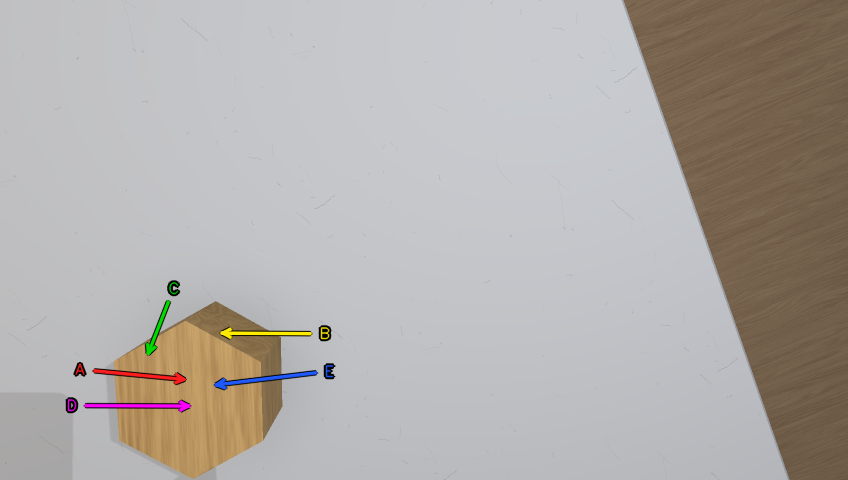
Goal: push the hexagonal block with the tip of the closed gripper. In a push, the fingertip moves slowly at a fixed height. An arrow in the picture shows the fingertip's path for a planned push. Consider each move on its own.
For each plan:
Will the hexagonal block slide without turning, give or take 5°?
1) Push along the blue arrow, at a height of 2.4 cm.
Yes
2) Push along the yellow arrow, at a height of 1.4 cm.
No
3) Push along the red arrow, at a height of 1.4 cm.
Yes
